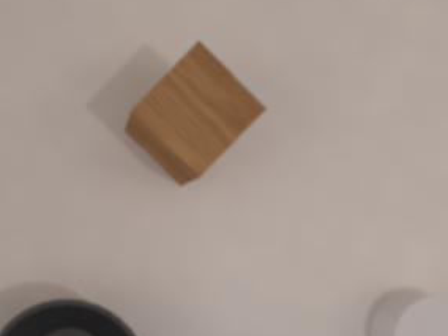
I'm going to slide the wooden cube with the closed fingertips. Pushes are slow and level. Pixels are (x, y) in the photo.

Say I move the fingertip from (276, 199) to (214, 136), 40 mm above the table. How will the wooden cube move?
It slides along with almost no turn.
